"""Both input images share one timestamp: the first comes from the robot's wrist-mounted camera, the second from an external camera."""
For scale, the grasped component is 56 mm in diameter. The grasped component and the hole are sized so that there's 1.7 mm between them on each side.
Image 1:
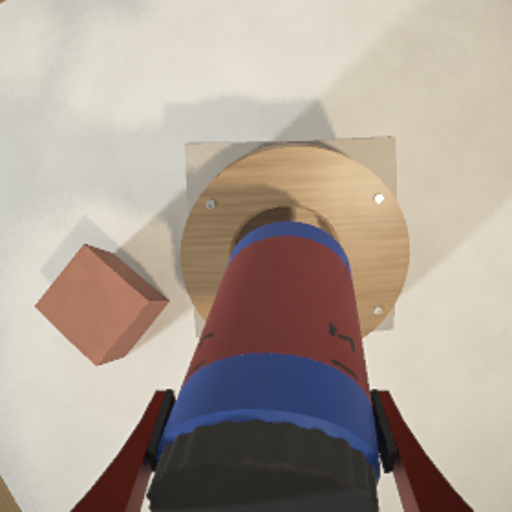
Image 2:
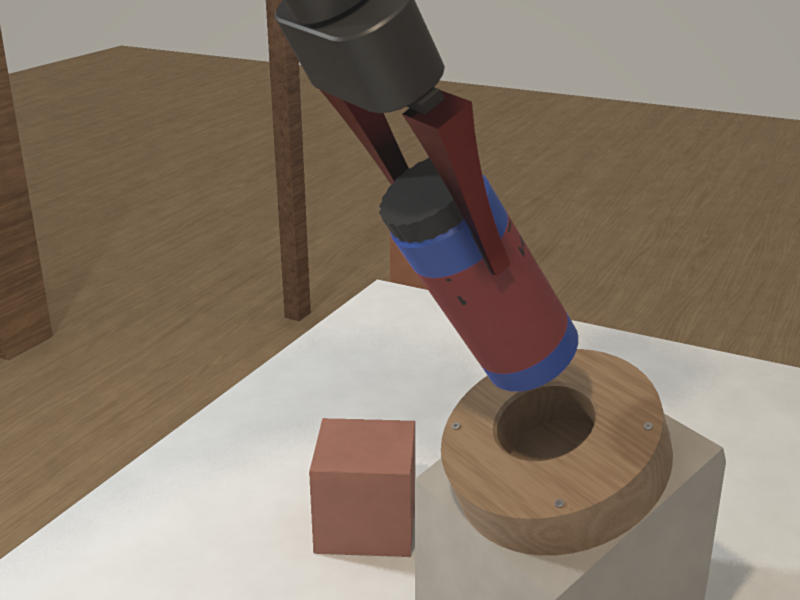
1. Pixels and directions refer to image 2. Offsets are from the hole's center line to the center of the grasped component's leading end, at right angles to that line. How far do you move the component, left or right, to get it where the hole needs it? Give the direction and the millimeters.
6.3 mm left
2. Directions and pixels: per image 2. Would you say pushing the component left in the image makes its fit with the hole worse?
No
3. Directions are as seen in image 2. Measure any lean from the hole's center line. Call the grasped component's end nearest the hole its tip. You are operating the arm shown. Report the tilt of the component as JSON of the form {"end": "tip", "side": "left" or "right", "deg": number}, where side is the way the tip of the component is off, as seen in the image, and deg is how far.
{"end": "tip", "side": "right", "deg": 10}
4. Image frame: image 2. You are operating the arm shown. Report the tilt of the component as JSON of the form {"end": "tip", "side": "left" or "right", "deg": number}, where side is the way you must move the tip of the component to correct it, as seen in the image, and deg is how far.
{"end": "tip", "side": "left", "deg": 10}
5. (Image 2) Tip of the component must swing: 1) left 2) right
1
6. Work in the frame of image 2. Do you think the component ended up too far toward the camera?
No
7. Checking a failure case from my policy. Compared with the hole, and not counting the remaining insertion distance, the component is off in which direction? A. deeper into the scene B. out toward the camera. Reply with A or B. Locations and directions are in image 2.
A
